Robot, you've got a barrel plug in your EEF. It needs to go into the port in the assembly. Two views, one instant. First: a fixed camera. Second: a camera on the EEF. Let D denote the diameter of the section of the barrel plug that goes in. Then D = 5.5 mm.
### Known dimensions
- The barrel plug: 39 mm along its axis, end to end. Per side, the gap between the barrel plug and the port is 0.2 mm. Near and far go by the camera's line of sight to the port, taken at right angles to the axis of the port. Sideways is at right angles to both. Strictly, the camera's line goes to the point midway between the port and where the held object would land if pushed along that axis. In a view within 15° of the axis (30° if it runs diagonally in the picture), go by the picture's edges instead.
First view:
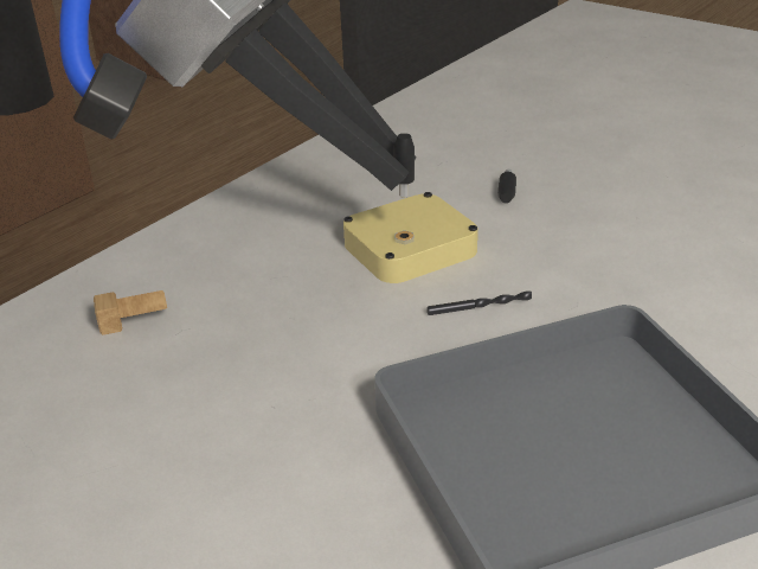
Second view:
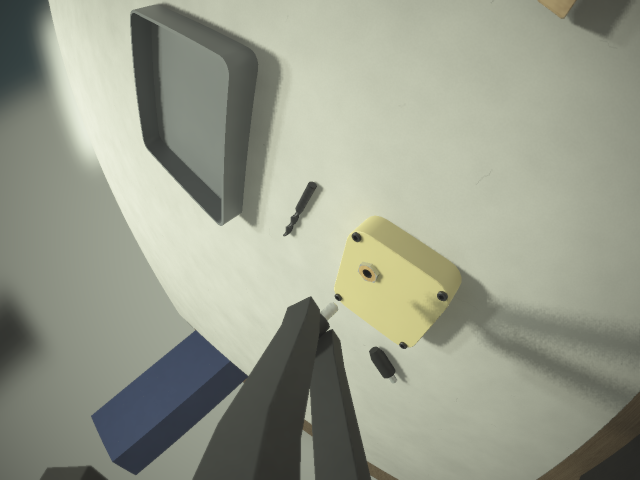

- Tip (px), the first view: (404, 196)
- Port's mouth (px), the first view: (404, 235)
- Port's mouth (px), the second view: (367, 273)
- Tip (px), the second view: (335, 305)
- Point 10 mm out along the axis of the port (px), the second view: (356, 285)
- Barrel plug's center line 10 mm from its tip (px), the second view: (321, 318)
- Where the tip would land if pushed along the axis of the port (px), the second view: (366, 273)
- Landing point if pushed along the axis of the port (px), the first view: (405, 236)
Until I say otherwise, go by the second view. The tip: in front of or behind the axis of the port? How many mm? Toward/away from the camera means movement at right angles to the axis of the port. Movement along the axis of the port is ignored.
Behind, 0.3 mm
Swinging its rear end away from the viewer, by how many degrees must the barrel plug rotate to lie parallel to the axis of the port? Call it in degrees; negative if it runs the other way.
-1
